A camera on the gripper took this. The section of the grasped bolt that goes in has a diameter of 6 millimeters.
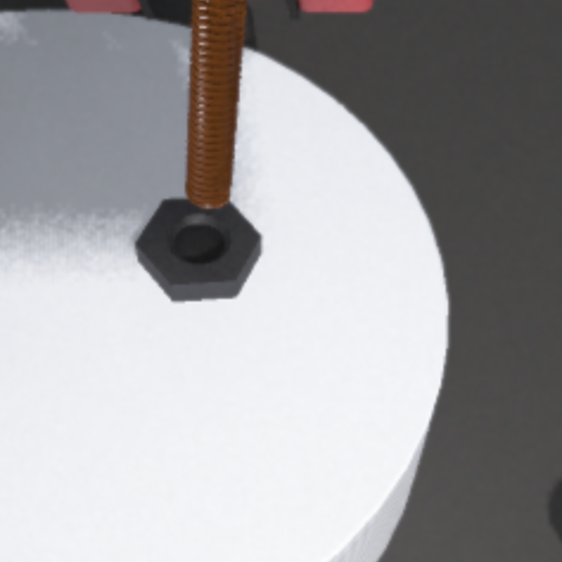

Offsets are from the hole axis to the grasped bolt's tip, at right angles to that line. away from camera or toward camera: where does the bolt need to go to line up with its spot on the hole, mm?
toward camera, 2.7 mm

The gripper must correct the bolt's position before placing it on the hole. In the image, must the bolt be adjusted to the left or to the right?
To the left

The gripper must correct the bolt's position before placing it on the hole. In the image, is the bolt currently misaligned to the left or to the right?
To the right

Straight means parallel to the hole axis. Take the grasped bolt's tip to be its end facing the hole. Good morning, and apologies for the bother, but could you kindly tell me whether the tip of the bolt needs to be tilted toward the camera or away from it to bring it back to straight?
Away

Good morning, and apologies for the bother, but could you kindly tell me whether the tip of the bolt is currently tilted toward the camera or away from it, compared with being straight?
Toward

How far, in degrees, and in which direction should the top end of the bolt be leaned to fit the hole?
6° to the left
